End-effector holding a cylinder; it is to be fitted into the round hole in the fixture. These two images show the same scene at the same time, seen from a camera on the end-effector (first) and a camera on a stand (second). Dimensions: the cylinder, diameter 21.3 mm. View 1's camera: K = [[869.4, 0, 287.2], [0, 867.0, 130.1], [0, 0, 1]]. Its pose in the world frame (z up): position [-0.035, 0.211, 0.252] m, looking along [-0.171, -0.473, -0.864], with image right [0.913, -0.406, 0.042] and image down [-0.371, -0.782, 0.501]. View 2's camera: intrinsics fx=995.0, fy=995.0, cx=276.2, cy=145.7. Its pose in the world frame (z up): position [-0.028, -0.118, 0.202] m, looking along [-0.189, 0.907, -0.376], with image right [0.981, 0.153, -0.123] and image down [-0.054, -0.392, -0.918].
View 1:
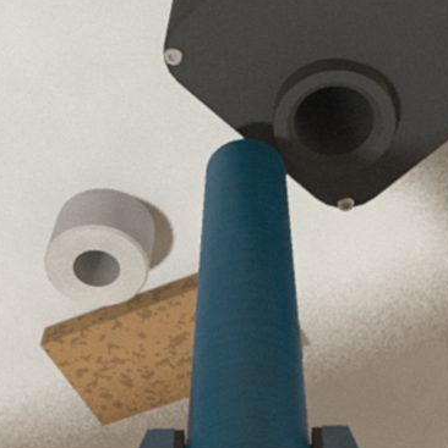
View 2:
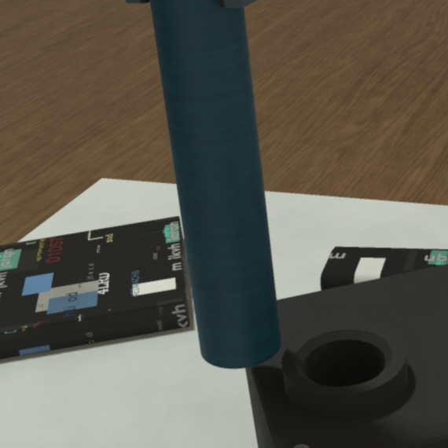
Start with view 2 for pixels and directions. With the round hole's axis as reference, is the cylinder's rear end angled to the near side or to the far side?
Far side

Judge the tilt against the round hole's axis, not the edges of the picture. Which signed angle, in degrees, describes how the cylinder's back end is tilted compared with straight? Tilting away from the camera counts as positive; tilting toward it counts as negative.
+2°

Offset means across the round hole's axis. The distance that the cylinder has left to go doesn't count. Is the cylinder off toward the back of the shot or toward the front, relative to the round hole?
Toward the back

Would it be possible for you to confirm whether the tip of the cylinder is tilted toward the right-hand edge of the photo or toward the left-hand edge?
It is tilted toward the left-hand edge.

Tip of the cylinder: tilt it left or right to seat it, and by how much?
Right by 2°

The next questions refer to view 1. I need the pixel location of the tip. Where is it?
(245, 173)

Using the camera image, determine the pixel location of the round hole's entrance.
(334, 125)

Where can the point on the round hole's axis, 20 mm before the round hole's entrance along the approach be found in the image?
(342, 165)

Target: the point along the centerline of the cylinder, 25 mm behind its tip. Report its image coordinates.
(246, 226)

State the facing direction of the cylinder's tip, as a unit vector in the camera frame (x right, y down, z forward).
[-0.05, -0.47, 0.88]

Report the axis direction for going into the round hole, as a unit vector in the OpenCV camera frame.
[-0.04, -0.50, 0.86]

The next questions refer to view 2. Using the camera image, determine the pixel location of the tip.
(240, 345)

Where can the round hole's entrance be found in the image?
(343, 356)

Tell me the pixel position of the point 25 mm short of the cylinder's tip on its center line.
(230, 260)

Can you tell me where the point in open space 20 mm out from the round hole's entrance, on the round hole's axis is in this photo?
(335, 290)

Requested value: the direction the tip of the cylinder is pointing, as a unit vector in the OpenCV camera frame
[0.10, 0.93, 0.35]

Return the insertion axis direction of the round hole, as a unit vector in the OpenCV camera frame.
[0.12, 0.92, 0.38]

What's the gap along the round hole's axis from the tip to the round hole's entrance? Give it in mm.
5 mm

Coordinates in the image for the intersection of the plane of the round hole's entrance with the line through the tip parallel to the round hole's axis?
(243, 360)

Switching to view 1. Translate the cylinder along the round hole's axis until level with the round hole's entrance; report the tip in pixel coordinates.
(245, 164)

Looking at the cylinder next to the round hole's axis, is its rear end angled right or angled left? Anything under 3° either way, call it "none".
none
